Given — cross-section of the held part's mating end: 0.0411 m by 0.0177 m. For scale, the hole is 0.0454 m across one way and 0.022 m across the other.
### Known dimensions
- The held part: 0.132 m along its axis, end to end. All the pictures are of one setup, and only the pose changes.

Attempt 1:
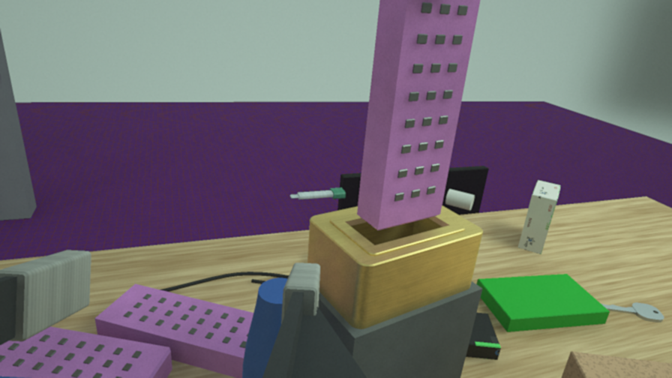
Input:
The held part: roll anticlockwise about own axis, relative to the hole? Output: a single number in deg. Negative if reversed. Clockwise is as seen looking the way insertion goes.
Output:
0
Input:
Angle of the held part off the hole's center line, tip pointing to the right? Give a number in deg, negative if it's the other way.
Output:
0
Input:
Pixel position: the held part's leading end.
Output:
x=398, y=216
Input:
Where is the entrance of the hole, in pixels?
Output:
x=397, y=223
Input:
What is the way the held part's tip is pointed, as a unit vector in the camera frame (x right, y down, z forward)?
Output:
[-0.08, 0.91, 0.40]

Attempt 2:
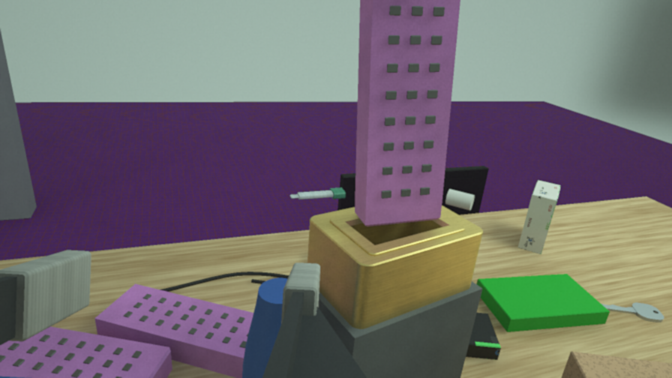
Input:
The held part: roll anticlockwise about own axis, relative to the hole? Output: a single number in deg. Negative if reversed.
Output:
-17
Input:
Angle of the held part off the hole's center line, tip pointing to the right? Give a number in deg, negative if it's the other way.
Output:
5
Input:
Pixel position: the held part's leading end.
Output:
x=397, y=217
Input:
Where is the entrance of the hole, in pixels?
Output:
x=397, y=223
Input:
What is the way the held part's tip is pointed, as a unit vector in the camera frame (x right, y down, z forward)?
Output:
[-0.01, 0.94, 0.33]

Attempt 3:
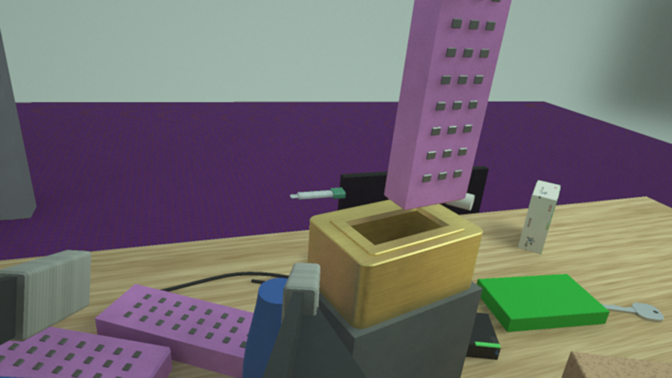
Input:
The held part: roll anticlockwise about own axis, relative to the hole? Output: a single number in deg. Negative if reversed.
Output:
-2
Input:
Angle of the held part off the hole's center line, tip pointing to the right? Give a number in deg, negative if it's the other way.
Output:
-1
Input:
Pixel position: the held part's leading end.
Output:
x=424, y=199
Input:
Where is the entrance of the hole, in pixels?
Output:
x=397, y=223
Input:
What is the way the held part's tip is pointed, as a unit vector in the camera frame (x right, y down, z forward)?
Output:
[-0.10, 0.91, 0.41]

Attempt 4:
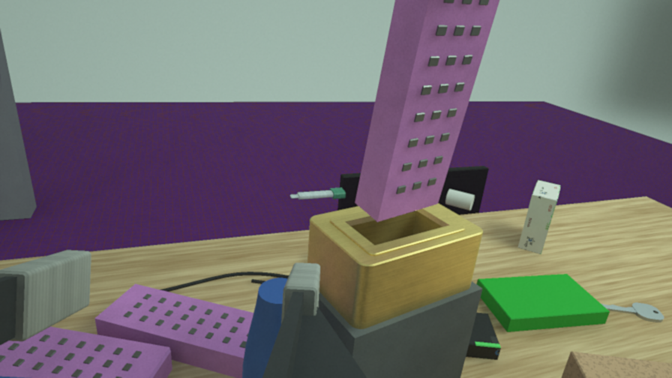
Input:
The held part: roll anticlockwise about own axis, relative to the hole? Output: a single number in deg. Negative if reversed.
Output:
4
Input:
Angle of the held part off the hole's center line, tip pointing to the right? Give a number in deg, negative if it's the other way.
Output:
-5
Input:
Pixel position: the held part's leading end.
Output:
x=396, y=205
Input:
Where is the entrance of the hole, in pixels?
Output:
x=397, y=223
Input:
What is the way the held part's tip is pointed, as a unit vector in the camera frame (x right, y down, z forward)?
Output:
[-0.15, 0.85, 0.50]

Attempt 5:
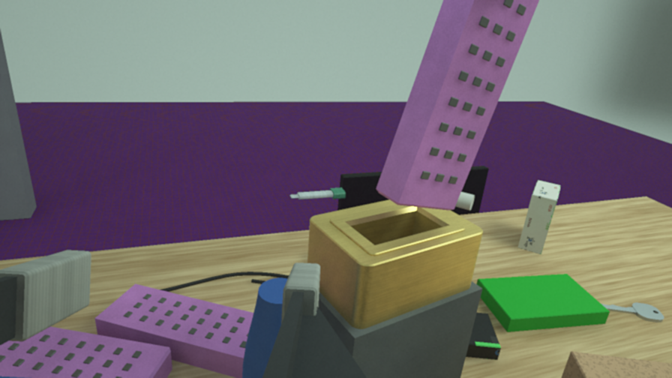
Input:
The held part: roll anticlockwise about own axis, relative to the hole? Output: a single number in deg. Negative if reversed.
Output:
0
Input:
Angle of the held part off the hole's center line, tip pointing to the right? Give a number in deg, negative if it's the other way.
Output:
-12
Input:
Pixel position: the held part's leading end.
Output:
x=415, y=201
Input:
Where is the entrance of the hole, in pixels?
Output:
x=397, y=223
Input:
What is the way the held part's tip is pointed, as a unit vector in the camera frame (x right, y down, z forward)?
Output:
[-0.31, 0.92, 0.25]

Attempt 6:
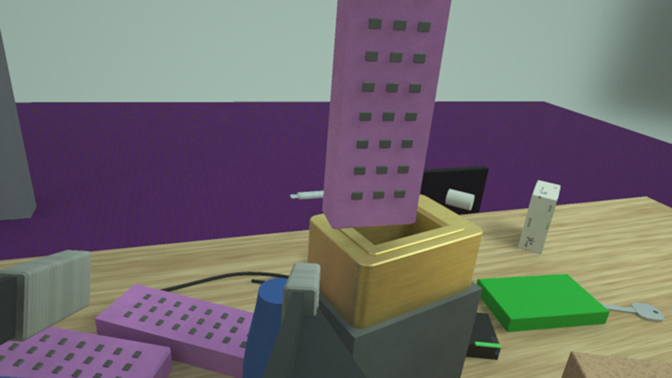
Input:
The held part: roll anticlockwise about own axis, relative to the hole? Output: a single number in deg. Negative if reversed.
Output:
-16
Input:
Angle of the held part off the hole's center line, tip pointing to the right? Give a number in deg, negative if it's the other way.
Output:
0
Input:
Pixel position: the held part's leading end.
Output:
x=367, y=219
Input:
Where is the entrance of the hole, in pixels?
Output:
x=397, y=223
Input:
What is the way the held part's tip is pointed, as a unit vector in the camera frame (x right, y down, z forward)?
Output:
[-0.08, 0.91, 0.40]

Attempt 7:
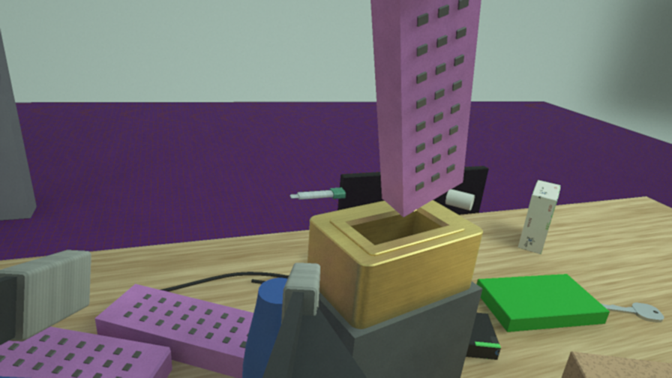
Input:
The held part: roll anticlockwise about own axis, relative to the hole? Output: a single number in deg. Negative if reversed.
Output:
1
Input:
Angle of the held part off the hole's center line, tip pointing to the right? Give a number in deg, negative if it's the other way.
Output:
6
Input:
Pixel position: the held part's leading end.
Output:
x=422, y=192
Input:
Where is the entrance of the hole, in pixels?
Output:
x=397, y=223
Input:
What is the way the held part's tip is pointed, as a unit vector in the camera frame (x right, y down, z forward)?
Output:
[0.11, 0.73, 0.67]

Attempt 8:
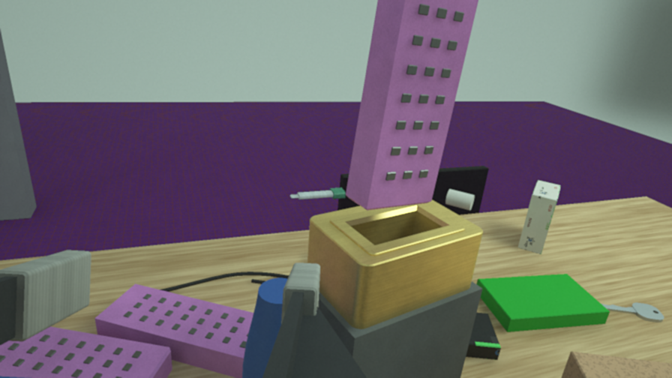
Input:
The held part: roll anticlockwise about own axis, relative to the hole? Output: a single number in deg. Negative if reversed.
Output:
0
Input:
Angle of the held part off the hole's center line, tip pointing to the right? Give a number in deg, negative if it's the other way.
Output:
-3
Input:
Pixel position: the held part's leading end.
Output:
x=388, y=200
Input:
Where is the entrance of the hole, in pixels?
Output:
x=397, y=223
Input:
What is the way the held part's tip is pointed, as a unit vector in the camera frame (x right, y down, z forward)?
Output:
[-0.15, 0.93, 0.34]
